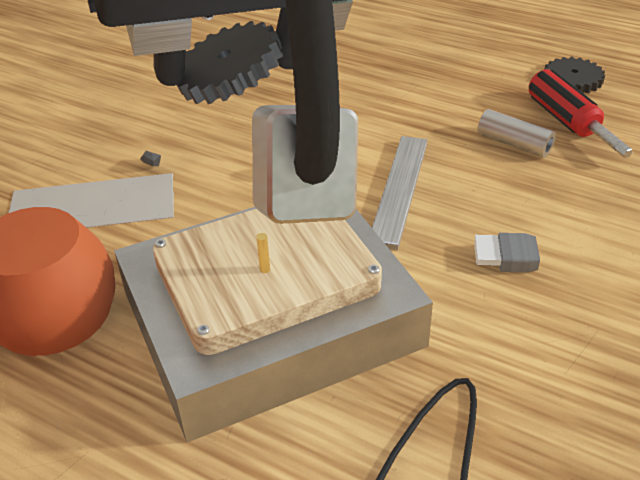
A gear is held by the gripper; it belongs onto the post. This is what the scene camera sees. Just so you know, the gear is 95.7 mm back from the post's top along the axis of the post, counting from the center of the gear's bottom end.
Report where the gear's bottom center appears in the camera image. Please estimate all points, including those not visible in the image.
[231, 68]
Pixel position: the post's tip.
[261, 236]
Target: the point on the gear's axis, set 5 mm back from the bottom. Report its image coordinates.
[226, 59]
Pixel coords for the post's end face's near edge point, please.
[262, 239]
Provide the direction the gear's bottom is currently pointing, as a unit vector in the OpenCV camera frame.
[0.34, 0.67, 0.66]
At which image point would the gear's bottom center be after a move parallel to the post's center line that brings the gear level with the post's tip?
[249, 233]
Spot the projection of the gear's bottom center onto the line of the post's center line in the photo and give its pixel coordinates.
[245, 70]
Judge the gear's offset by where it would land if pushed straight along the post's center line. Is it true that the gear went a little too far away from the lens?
Yes
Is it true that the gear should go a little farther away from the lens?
No
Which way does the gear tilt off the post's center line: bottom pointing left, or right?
right
